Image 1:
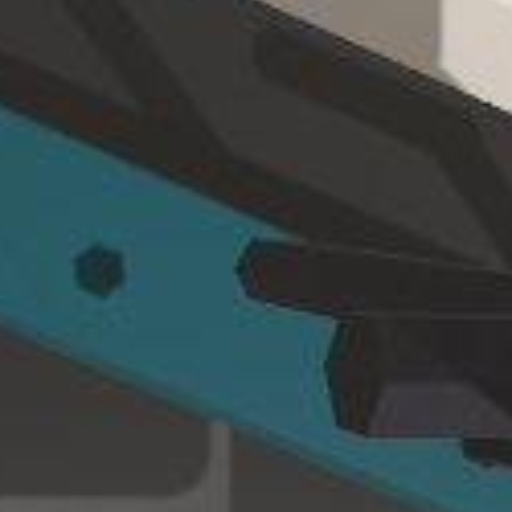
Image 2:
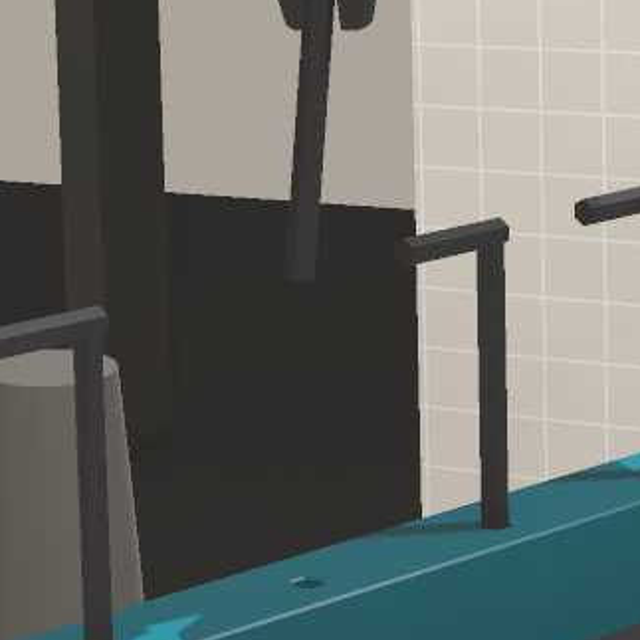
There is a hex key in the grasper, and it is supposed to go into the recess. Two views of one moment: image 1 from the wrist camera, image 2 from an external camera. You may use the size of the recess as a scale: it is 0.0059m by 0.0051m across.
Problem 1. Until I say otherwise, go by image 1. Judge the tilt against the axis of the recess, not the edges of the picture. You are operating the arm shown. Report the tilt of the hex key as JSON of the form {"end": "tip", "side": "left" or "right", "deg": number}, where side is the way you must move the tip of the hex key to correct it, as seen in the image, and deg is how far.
{"end": "tip", "side": "right", "deg": 4}
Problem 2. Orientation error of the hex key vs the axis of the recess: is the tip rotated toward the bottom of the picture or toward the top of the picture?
Up
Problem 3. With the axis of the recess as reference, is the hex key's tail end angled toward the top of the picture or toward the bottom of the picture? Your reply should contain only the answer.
Down
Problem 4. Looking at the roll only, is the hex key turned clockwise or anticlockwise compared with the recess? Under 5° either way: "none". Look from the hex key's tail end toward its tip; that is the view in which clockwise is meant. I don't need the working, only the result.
Anticlockwise
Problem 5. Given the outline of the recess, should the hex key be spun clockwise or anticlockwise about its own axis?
Clockwise
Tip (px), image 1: (265, 268)
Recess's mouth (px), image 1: (99, 269)
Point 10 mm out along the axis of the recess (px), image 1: (121, 269)
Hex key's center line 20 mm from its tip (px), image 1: (383, 290)
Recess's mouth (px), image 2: (307, 582)
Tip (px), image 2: (299, 279)
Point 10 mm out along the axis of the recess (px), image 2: (306, 529)
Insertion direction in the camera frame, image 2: [0.04, 0.99, 0.13]
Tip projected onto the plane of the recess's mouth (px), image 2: (307, 582)
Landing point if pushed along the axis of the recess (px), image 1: (99, 269)
